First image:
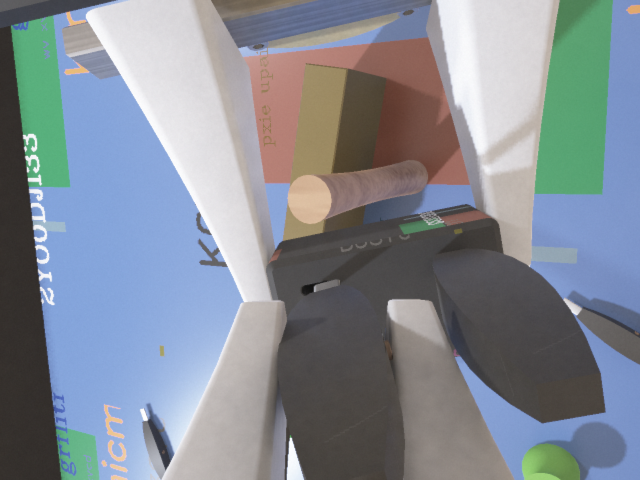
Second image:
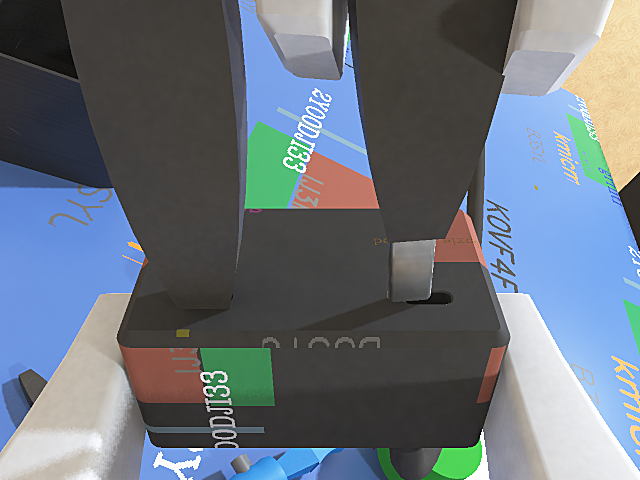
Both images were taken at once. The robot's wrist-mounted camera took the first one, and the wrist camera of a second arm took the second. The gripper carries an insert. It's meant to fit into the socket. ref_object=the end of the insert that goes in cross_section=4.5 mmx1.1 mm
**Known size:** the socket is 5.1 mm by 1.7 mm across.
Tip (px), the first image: [327, 284]
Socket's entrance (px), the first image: [316, 288]
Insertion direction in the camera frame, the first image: [0.03, -0.19, 0.98]
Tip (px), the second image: [408, 297]
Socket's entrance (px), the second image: [427, 297]
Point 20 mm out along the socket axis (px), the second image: [455, 126]
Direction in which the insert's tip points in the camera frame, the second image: [0.05, 0.78, 0.63]
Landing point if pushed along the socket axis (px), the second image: [408, 299]
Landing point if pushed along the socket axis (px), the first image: [327, 284]
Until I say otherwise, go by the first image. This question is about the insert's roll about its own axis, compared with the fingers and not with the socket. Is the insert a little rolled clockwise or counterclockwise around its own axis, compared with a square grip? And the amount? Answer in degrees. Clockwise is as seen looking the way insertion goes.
Counterclockwise, 14 deg
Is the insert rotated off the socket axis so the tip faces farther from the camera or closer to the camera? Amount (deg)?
Farther, 1 deg
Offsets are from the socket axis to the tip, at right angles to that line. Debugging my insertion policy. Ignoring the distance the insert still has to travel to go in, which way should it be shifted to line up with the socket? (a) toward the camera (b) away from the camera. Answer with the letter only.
b
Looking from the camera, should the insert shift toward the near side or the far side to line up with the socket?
Far side
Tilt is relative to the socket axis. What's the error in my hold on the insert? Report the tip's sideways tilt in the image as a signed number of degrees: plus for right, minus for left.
-3°
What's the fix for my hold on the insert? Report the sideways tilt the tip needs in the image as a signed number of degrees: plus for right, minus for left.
3°
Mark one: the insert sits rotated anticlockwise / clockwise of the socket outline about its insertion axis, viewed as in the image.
anticlockwise
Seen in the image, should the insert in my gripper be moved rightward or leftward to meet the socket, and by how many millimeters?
Leftward, 1.8 mm
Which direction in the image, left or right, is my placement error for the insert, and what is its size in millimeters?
Right, 1.8 mm
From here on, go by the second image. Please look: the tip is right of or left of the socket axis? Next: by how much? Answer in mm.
Left, 1.9 mm
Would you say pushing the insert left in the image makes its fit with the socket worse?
Yes
